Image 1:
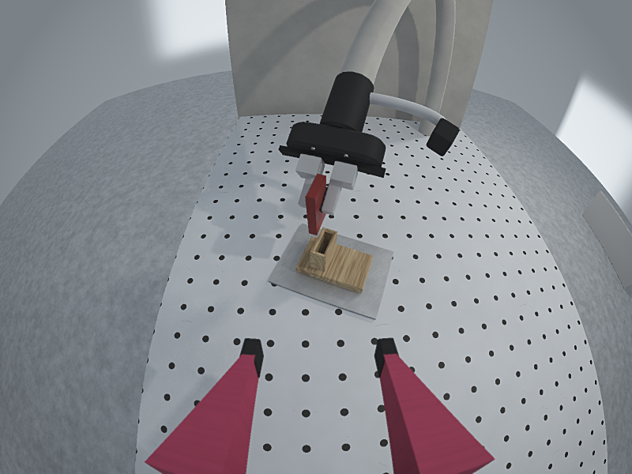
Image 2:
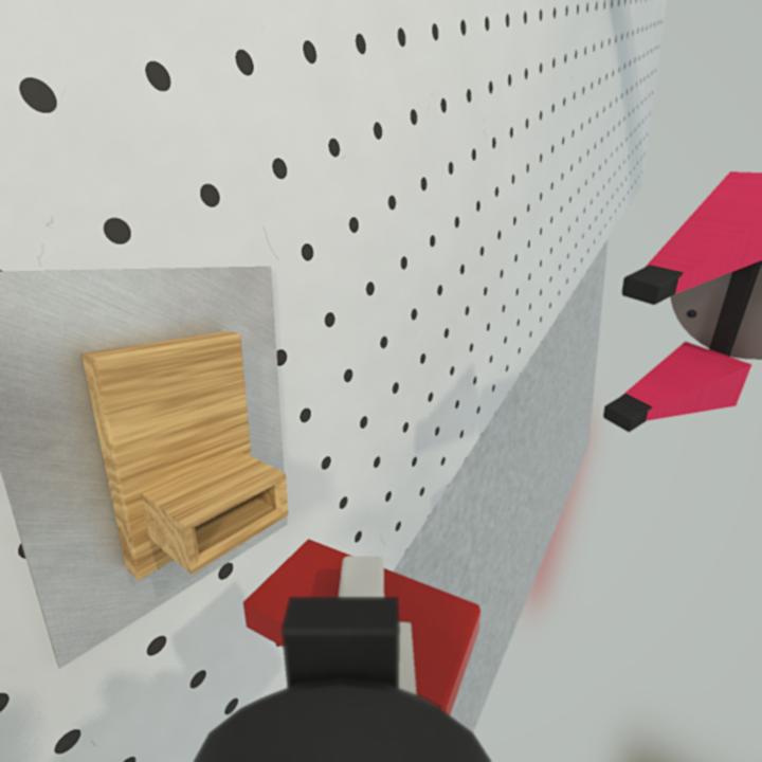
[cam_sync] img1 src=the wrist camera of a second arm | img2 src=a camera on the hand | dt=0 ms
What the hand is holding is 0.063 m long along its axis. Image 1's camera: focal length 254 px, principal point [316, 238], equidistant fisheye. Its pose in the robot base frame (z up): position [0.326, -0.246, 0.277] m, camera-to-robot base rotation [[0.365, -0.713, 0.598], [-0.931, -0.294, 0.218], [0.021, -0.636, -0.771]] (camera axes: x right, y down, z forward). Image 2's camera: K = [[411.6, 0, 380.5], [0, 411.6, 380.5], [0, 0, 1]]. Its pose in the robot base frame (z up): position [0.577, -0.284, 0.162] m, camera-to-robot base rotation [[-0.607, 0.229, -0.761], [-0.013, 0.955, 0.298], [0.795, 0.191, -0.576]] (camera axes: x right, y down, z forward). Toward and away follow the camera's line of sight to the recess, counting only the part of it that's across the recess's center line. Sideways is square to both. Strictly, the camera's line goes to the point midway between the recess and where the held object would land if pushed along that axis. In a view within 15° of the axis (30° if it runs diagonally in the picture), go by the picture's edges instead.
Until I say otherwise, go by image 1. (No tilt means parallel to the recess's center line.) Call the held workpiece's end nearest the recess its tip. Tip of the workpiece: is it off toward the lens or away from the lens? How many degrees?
Away from the lens, 9.2°
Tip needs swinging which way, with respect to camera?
Toward the camera.
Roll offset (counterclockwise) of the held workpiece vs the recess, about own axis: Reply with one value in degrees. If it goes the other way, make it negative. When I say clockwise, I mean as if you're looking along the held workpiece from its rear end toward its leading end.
+1.3
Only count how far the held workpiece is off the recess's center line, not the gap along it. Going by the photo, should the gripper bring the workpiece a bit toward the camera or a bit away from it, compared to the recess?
A bit toward the camera, 6.6 mm.
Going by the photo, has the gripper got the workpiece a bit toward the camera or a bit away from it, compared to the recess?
A bit away from the camera, 6.6 mm.
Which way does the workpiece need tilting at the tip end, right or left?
Left
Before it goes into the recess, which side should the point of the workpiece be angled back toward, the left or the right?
It should be angled back toward the left.
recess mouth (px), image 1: [324, 241]
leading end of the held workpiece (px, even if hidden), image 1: [317, 223]
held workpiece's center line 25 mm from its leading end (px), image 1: [317, 210]
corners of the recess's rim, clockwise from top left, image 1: [324, 230], [333, 232], [323, 253], [314, 250]
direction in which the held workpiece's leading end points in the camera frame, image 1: [0.03, 0.51, 0.86]
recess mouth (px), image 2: [242, 519]
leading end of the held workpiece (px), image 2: [277, 578]
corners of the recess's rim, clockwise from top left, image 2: [198, 529], [278, 487], [279, 511], [201, 557]
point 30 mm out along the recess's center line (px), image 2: [299, 555]
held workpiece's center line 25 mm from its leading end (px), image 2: [341, 607]
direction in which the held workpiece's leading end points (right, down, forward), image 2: [-0.88, -0.14, 0.45]
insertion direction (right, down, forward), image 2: [-0.79, -0.19, 0.58]
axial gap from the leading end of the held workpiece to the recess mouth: 22.9 mm
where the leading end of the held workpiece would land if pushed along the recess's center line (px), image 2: [236, 548]
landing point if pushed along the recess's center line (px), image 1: [317, 236]
